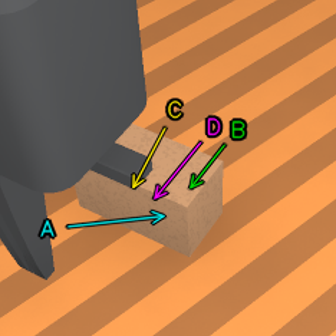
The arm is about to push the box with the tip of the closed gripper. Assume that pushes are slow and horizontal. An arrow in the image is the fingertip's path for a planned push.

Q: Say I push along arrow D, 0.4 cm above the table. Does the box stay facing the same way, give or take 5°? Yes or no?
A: Yes
